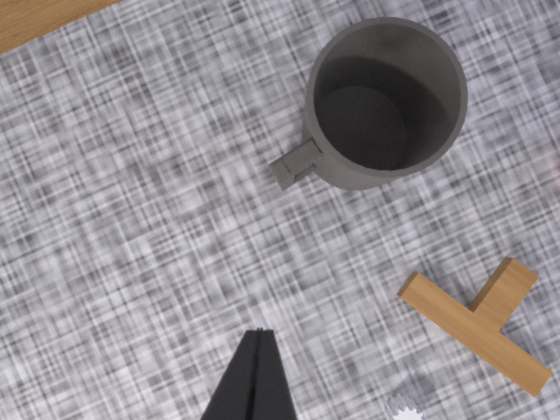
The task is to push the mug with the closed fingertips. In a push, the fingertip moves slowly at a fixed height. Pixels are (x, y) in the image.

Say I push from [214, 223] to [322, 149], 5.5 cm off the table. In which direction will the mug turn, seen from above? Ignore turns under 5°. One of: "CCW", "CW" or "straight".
straight
